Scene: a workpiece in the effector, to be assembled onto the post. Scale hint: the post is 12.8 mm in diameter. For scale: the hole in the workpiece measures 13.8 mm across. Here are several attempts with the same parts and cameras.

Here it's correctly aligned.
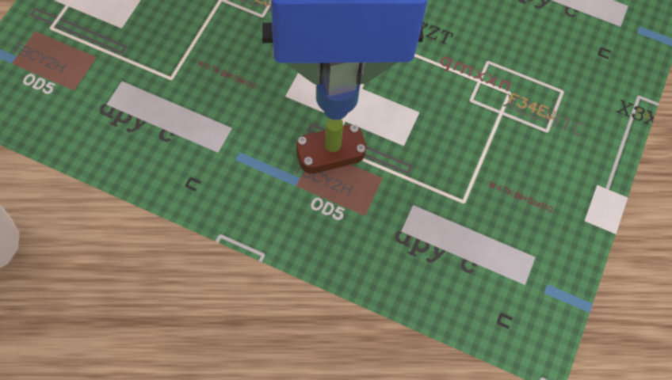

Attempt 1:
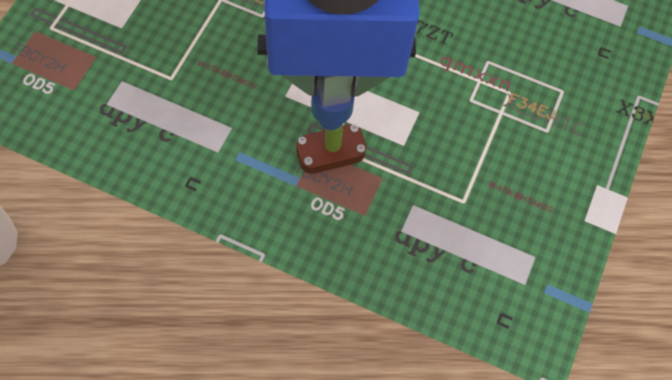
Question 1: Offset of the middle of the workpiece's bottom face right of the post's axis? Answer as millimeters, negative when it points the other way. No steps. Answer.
-2.9

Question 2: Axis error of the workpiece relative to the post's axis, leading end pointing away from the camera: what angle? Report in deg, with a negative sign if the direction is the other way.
0

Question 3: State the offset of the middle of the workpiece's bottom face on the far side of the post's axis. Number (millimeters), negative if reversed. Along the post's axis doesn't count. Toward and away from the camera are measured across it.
-3.0

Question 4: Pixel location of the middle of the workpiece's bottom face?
(331, 119)

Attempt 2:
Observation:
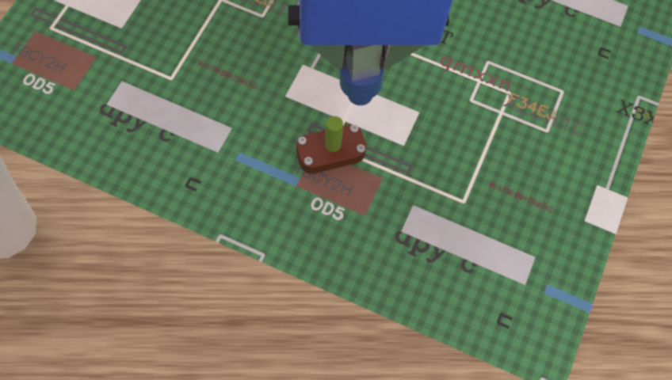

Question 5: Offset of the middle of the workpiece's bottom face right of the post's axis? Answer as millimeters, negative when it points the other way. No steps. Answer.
16.3

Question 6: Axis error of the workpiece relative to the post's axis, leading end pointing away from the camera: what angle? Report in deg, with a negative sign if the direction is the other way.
0

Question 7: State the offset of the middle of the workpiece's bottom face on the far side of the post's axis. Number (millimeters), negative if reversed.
10.7

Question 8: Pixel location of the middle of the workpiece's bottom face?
(360, 94)

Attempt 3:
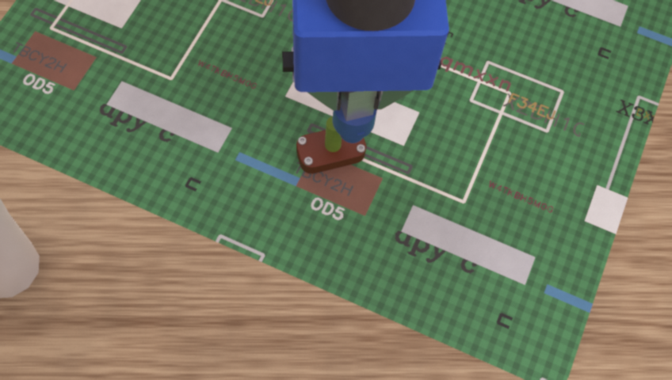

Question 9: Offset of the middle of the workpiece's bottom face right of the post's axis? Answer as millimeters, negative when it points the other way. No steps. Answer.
13.5

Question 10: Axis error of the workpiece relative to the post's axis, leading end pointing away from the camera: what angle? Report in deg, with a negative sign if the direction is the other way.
0

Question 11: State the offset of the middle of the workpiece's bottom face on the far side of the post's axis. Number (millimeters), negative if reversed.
-10.8

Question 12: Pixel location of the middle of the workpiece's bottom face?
(352, 132)

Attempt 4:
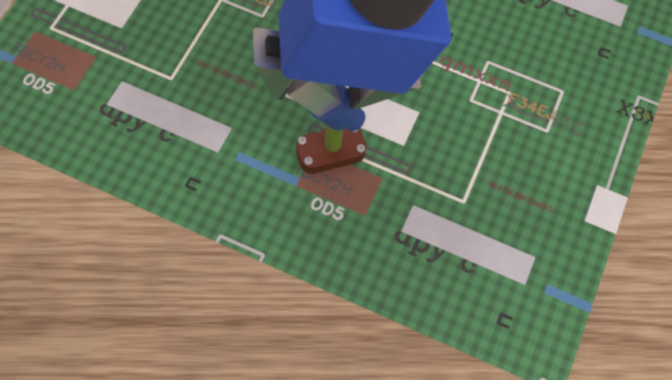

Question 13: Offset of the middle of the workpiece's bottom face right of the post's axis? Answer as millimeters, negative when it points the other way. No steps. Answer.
14.4

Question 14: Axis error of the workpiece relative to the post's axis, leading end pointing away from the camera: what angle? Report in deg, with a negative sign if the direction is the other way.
7

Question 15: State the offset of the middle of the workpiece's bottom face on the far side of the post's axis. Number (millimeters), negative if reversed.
-2.6

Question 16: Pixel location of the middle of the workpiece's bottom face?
(354, 119)

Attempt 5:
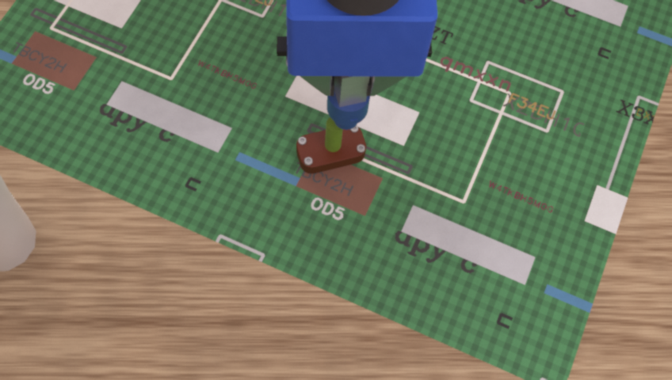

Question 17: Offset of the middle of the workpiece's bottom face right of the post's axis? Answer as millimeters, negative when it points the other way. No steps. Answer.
8.1

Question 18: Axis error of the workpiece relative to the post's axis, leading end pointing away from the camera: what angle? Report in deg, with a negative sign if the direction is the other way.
0

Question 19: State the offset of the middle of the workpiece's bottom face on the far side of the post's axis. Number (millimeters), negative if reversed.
3.2

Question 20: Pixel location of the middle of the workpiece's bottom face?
(346, 118)

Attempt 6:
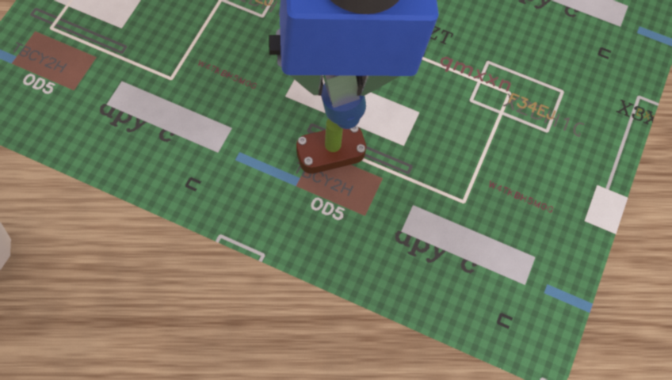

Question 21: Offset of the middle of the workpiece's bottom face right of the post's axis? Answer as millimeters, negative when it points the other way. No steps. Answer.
9.2

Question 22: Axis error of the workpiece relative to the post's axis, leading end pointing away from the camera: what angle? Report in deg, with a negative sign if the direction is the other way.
1

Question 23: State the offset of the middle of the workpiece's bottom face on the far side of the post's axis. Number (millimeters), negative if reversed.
1.2

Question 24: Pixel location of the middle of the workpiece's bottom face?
(347, 118)

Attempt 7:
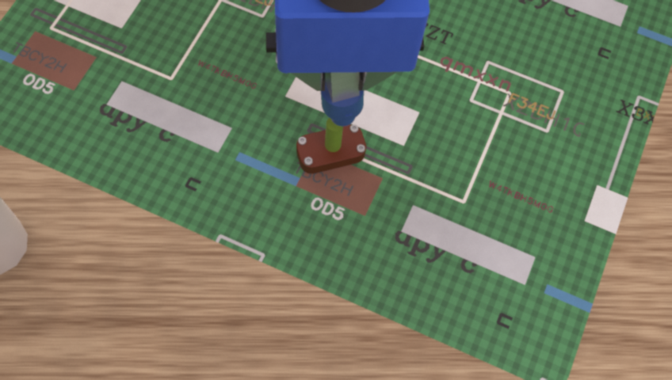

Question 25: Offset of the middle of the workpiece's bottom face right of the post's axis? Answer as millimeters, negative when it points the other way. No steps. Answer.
5.6

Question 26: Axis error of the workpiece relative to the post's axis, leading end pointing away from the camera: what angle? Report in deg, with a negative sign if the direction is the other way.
-1

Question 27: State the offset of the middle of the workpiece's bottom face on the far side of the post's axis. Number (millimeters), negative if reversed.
0.7

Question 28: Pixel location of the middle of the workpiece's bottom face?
(343, 115)
